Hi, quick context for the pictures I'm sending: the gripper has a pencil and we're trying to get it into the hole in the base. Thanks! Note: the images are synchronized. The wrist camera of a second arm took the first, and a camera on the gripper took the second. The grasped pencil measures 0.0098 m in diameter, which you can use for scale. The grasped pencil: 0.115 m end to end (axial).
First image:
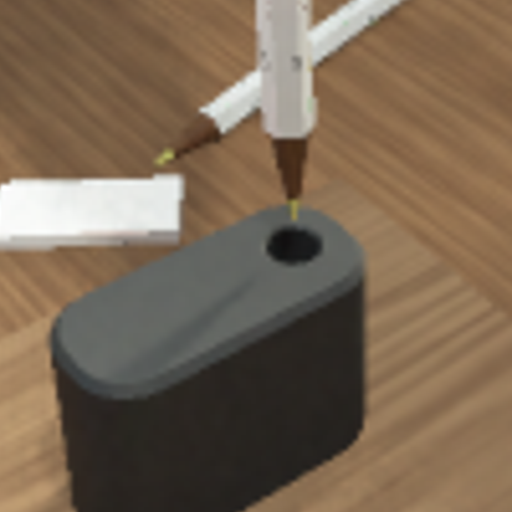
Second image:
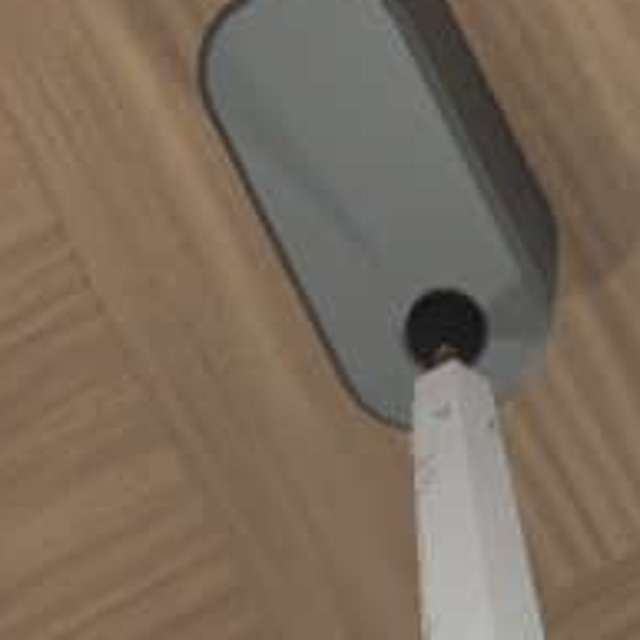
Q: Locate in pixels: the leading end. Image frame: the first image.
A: [294, 218]
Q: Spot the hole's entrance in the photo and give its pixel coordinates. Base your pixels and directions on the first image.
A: [293, 244]
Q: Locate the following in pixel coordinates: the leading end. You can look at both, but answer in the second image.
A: [444, 349]
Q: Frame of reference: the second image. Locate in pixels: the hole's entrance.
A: [443, 331]
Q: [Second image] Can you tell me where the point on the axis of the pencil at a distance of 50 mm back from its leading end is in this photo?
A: [464, 507]
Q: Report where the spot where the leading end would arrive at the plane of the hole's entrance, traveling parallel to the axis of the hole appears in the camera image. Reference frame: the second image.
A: [449, 335]
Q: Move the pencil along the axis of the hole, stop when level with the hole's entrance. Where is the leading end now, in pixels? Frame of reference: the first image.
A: [294, 241]
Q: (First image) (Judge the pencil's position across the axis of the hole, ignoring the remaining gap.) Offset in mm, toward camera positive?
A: -0.7 mm
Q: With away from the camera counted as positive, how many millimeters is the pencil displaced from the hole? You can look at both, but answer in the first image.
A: 0.7 mm
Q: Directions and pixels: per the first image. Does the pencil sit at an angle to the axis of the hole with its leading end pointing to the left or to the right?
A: right
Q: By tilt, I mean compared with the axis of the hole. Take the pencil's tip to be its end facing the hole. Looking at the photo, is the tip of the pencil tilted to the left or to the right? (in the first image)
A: To the right.
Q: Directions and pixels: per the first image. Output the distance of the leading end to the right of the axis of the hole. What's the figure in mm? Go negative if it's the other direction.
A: 0.3
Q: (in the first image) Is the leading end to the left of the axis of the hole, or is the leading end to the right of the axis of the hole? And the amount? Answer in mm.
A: right, 0.3 mm
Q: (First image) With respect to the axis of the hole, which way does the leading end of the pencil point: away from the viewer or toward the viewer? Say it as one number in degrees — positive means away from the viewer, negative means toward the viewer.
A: -8
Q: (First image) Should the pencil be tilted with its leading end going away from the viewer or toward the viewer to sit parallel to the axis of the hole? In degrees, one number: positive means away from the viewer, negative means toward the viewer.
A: 8
